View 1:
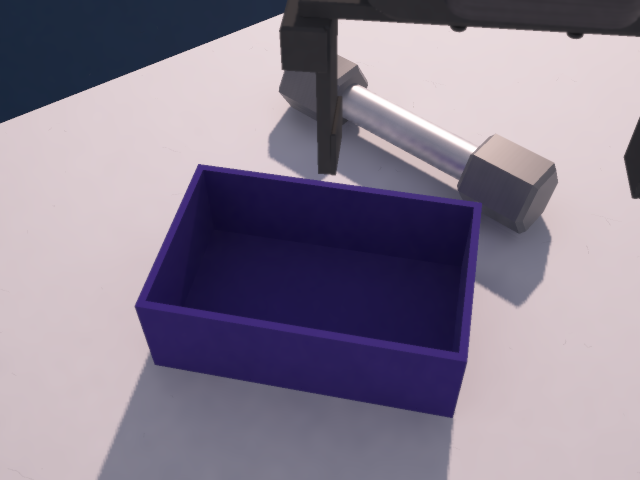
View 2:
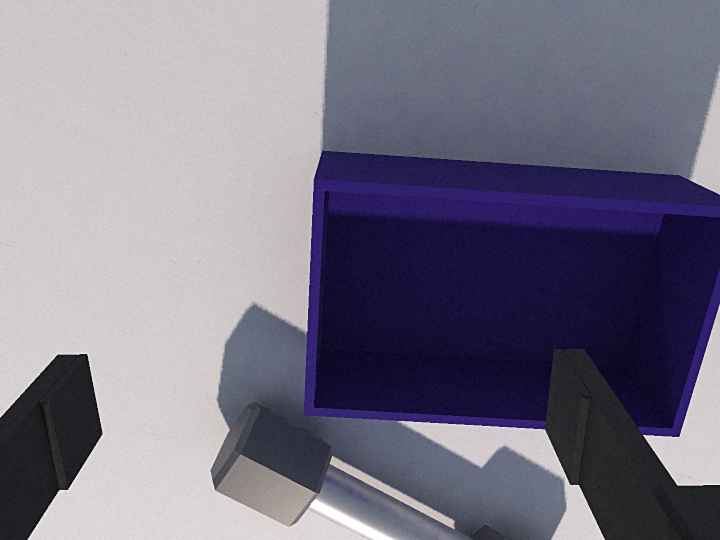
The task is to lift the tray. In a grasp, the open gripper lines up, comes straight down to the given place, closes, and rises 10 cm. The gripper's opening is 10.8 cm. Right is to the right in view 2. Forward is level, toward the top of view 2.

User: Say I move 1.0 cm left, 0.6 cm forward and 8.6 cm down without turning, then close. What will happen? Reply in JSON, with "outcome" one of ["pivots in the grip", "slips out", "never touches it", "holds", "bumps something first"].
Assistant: {"outcome": "never touches it"}

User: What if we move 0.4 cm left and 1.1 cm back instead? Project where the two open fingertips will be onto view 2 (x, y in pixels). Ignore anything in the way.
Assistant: (87, 433) and (527, 429)

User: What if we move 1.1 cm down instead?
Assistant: (112, 371) and (537, 366)

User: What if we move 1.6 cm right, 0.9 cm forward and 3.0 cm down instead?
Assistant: (190, 308) and (579, 303)

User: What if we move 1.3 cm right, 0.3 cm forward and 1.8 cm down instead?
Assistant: (171, 347) and (582, 342)

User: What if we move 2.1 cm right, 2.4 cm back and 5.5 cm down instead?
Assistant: (233, 365) and (557, 361)
